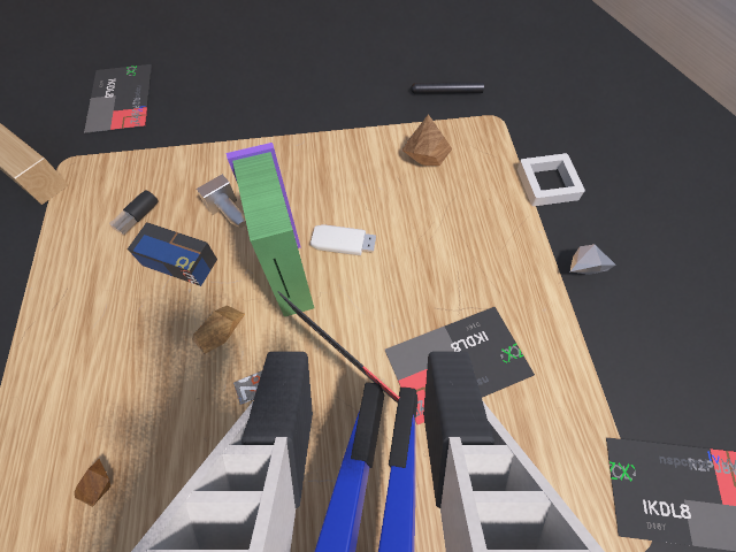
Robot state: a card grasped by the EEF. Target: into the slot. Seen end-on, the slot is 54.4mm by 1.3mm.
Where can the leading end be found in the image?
(289, 304)

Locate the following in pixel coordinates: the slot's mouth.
(282, 281)

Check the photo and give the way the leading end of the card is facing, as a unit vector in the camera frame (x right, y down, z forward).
[-0.75, -0.61, 0.26]

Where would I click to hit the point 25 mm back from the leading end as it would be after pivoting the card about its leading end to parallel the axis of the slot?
(298, 342)

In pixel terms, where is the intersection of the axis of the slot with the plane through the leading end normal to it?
(287, 302)

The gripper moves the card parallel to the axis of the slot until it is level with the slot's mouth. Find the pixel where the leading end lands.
(284, 283)

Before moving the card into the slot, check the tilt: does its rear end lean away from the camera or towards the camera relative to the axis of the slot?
away

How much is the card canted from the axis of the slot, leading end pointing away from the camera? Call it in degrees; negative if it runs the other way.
-2

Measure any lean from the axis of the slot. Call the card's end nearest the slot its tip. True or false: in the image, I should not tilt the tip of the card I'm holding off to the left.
True

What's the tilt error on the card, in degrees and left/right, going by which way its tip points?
32° left

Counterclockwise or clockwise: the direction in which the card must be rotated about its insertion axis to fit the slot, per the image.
clockwise

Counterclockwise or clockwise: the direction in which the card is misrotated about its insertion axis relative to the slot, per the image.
counterclockwise

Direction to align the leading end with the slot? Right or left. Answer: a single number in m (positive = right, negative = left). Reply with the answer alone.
-0.0004

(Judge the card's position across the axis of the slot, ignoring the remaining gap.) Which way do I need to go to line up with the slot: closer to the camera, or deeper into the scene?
Closer to the camera.

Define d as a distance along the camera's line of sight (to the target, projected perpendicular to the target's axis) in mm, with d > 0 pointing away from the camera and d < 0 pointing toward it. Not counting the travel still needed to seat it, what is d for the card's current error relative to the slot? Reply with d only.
3.4
